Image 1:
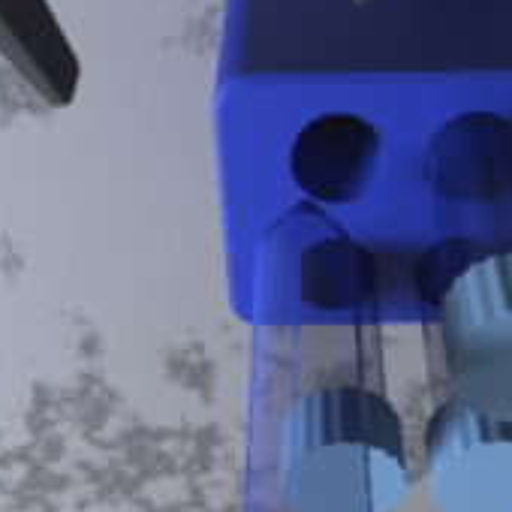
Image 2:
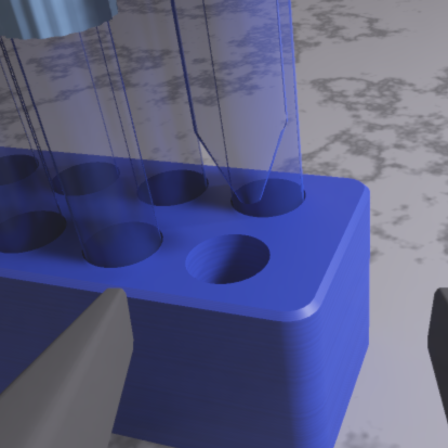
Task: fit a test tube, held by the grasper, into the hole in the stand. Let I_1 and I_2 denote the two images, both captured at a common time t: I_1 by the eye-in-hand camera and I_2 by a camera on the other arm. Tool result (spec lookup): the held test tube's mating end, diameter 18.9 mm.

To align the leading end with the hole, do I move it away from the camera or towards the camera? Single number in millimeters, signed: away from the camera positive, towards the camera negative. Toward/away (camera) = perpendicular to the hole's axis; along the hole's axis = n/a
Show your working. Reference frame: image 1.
Image 1: leading end at [305, 210], hole at [337, 160]
Image 2: leading end at [250, 198], hole at [227, 258]
Let g be the gap along the axis, d the offset away from image 1's camera, and s the offset to the right in image 1
s ≈ -6.7 mm
In image 1 it looks 8.8 mm out along the axis: 0.47 g + 0.88 d + 0.03 s = 8.8
In image 2 it looks 11.9 mm out along the axis: 0.82 g + 0.51 d + 0.25 s = 11.9
Solving: g = 15.3 mm, d = 2.1 mm
Final answer: -2.1

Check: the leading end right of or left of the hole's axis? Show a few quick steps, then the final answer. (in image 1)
Leading end at [305, 210], hole at [337, 160]
Gap along the axis ≈ 15.3 mm
Pushed straight in, it lands at [305, 170]
Its miss has a component of 32.2 px left
Scale that way ≈ 4.78 px/mm
Offset = 32.2 / 4.78 = 6.7 mm
Final answer: Left

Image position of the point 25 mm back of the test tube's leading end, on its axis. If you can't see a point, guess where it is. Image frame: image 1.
[306, 284]

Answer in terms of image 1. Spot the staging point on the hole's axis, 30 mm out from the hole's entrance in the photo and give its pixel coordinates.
[341, 241]

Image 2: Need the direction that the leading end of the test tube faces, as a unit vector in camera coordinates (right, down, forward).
[0.08, 0.75, 0.66]

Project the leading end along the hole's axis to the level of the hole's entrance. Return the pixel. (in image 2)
[257, 256]

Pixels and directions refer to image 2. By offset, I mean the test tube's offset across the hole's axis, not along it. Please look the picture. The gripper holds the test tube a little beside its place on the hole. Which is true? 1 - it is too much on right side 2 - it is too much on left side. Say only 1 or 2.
1

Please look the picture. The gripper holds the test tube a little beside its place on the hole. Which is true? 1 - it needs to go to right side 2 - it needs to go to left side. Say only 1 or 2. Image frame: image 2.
2
